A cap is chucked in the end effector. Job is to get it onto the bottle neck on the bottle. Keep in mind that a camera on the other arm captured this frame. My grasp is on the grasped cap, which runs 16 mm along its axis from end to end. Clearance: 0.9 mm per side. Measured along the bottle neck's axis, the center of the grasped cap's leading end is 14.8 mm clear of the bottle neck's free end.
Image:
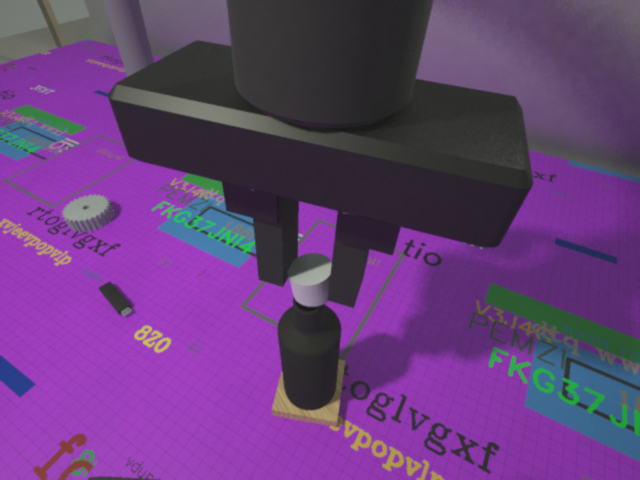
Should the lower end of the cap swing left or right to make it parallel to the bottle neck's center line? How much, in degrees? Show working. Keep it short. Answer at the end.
Lower end at (314, 289)
10 mm back along its center line: (311, 276)
If it were straight, that would be at (314, 277)
The difference has a component of 2.8 px left
At about 1.95 px/mm, that's 2.8 / 1.95 = 1.4 mm
Its tail end leans asin(1.4 / 10) = 8° that way, so its lower end points right
Answer: 8 degrees left
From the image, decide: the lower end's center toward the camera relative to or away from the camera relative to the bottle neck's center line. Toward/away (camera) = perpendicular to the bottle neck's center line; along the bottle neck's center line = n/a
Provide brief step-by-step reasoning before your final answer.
Lower end at (314, 289), bottle neck at (309, 300)
Gap along the axis ≈ 14.8 mm
Pushed straight on, it lands at (314, 306)
Its miss has a component of 6.3 px toward the camera
Scale that way ≈ 1.45 px/mm
Offset = 6.3 / 1.45 = 4.3 mm
Answer: Toward
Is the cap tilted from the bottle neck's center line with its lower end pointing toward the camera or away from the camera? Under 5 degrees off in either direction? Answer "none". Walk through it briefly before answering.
Lower end at (314, 289)
10 mm back along its center line: (311, 276)
If it were straight, that would be at (314, 277)
The difference has a component of 0.9 px away from the camera
At about 1.49 px/mm, that's 0.9 / 1.49 = 0.6 mm
Its tail end leans asin(0.6 / 10) = 3° that way, so its lower end points toward the camera
Answer: none
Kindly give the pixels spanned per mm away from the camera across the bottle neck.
1.4
